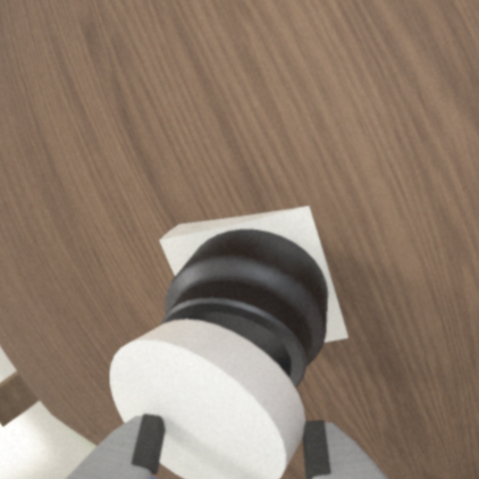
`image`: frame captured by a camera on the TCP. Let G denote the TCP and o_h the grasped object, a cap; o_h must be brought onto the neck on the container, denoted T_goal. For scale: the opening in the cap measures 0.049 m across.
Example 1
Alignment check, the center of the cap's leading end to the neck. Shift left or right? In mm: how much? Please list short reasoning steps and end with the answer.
Leading end at [214, 400], neck at [228, 360]
Gap along the axis ≈ 15.6 mm
Pushed straight on, it lands at [228, 364]
Its miss has a component of 1.9 px right
Scale that way ≈ 3.22 px/mm
Offset = 1.9 / 3.22 = 0.6 mm
Final answer: 0.6 mm left
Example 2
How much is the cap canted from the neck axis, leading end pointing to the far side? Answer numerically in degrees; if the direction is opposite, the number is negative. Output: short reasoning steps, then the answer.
Leading end at [214, 400]
10 mm back along its center line: [194, 419]
If it were straight, that would be at [203, 426]
The difference has a component of 2.2 px to the near side
At about 1.72 px/mm, that's 2.2 / 1.72 = 1.3 mm
Its tail end leans asin(1.3 / 10) = 7° that way, so its leading end points to the far side
Final answer: 7
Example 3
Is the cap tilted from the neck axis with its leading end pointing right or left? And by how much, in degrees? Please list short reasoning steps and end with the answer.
Leading end at [214, 400]
10 mm back along its center line: [194, 419]
If it were straight, that would be at [203, 426]
The difference has a component of 10.6 px left
At about 3.87 px/mm, that's 10.6 / 3.87 = 2.7 mm
Its tail end leans asin(2.7 / 10) = 16° that way, so its leading end points right
Final answer: 16° right
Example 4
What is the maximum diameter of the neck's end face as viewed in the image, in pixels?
147
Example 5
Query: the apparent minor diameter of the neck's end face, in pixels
93
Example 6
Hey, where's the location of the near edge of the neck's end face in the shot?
[248, 310]
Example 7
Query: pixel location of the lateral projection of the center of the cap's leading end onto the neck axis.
[213, 396]
